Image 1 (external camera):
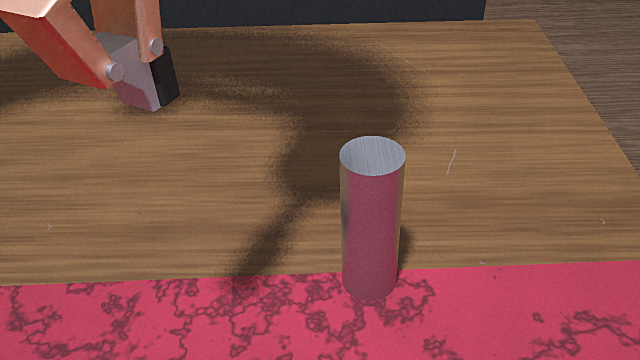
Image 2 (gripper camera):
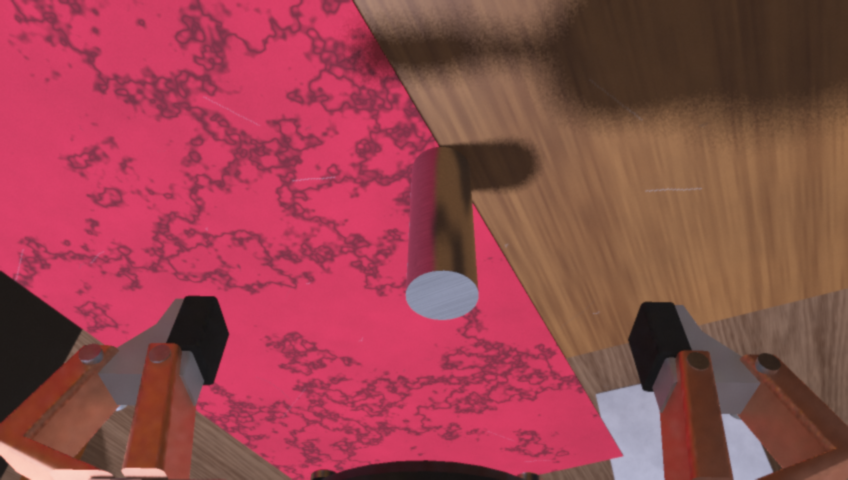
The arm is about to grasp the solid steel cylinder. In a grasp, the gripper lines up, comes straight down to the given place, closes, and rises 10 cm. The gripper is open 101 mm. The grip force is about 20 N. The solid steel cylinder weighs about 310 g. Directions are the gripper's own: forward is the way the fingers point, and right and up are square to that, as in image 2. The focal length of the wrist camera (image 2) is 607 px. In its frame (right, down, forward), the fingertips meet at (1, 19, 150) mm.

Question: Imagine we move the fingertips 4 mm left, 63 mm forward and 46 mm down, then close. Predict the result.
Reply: It's held firmly, and lifts cleanly.
